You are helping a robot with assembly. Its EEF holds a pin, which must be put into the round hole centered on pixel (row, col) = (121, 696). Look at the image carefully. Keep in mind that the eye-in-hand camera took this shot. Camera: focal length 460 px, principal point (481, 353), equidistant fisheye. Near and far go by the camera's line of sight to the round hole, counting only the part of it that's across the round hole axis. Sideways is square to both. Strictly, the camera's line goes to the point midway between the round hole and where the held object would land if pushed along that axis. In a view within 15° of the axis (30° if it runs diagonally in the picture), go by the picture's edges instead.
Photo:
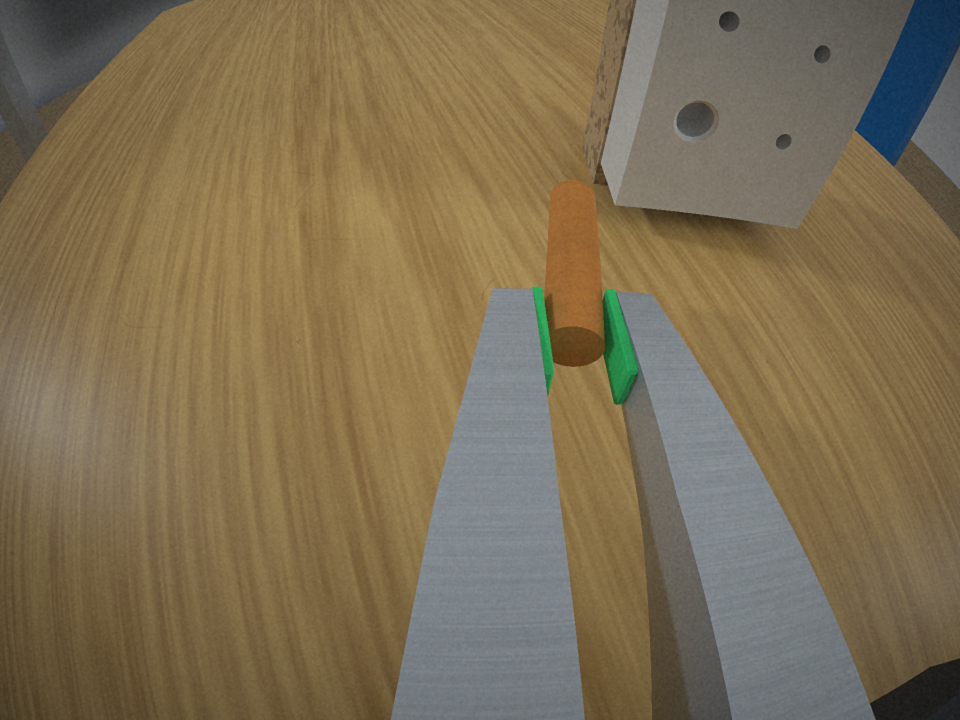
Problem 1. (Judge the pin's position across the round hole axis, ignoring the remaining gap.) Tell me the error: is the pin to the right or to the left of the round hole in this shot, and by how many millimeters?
To the left, 36.5 millimeters
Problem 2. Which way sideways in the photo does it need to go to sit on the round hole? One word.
right
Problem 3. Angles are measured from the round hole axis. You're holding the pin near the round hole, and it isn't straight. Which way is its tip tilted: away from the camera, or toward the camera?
away
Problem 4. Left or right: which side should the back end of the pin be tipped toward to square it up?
Right
